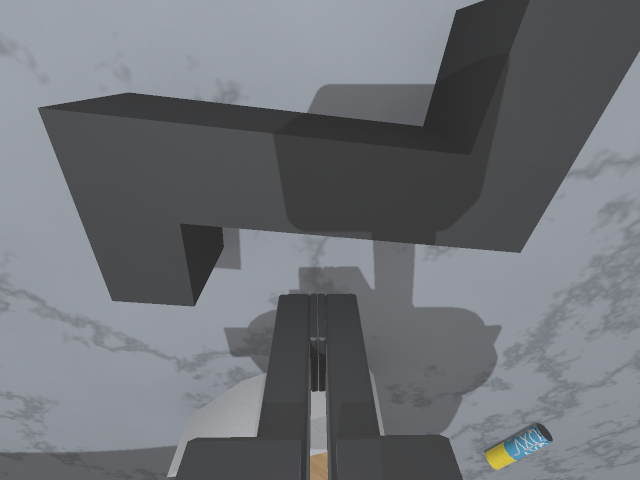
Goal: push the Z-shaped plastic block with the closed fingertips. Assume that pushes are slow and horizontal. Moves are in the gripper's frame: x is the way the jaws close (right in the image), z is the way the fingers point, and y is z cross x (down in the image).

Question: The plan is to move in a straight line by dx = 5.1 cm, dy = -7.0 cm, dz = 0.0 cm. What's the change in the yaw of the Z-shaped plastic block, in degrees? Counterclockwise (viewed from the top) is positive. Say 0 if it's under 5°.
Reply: 34
